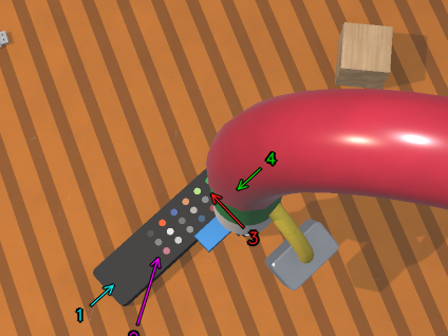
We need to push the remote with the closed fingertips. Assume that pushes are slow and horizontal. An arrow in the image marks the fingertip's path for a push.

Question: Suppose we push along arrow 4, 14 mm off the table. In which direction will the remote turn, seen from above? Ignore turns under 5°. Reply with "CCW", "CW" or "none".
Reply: none
